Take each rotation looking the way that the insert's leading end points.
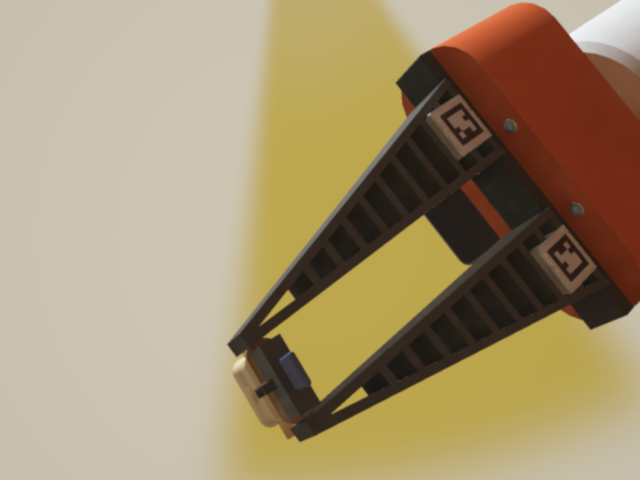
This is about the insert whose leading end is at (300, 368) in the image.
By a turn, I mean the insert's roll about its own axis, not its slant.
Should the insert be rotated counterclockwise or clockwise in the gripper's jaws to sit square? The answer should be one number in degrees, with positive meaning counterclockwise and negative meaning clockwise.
-6.7
